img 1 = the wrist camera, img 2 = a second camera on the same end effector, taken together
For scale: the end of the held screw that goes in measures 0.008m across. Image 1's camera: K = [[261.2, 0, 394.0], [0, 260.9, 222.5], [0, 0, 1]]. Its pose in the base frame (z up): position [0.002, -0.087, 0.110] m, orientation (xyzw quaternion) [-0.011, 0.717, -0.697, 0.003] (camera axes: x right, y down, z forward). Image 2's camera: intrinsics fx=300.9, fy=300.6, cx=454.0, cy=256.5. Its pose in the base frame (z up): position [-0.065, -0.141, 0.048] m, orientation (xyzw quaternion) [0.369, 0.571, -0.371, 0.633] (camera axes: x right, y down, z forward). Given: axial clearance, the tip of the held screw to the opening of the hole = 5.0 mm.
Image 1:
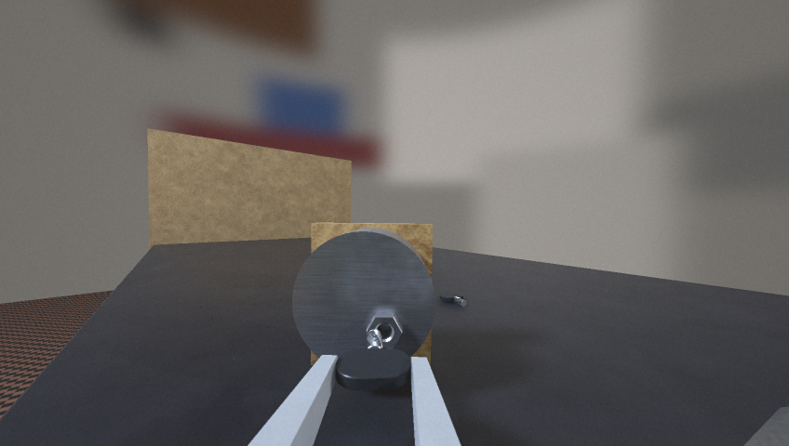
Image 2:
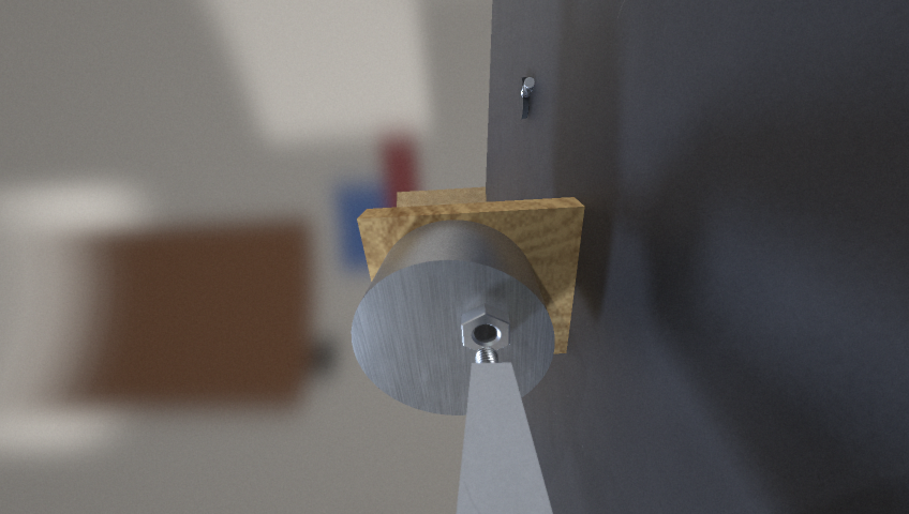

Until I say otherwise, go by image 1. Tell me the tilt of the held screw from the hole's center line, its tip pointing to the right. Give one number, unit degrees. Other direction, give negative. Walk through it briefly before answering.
Tip at [374, 336]
30 mm back along its center line: [373, 370]
If it were straight, that would be at [367, 370]
The difference has a component of 6.1 px to the right
At about 2.46 px/mm, that's 6.1 / 2.46 = 2.5 mm
Its rear end leans asin(2.5 / 30) = 5° that way, so its tip points to the left
So: -5

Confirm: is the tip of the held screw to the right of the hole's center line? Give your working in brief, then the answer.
Tip at [374, 336], hole at [384, 332]
Gap along the axis ≈ 5.0 mm
Pushed straight in, it lands at [375, 332]
Its miss has a component of 8.6 px to the left
Scale that way ≈ 1.85 px/mm
Offset = 8.6 / 1.85 = 4.6 mm
So: no

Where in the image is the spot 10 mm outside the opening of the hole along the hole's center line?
[383, 341]

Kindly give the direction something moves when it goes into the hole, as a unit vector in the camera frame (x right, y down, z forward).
[0.02, -0.03, 1.00]

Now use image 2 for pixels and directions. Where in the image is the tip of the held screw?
[486, 355]

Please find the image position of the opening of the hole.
[485, 335]

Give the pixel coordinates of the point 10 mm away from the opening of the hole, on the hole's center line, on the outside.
[487, 355]

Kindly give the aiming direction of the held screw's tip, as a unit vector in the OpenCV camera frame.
[0.05, -0.38, 0.93]

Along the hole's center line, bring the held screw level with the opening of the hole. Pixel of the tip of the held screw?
[485, 345]
